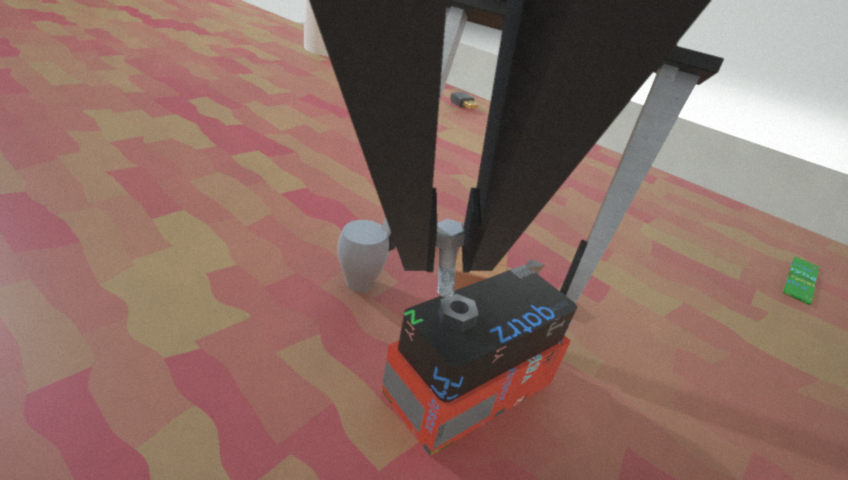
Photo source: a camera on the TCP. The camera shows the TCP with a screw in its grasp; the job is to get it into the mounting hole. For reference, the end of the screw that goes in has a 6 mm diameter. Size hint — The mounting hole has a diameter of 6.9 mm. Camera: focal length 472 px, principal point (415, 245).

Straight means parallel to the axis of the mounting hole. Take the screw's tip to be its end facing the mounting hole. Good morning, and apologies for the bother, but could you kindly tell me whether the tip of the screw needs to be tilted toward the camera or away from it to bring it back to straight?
Toward
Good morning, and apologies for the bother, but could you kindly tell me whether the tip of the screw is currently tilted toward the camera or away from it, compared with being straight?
Away
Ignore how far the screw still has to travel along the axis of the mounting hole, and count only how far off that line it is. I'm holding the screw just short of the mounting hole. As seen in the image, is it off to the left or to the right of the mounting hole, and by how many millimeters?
To the left, 6.0 mm
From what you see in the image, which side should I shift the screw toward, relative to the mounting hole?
The right
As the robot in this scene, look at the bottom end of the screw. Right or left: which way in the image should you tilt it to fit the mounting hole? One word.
left
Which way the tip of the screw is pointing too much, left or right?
It points too much to the right.
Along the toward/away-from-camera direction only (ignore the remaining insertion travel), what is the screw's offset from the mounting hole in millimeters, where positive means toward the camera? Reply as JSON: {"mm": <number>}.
{"mm": -3.2}
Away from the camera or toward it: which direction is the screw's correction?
Toward the camera.
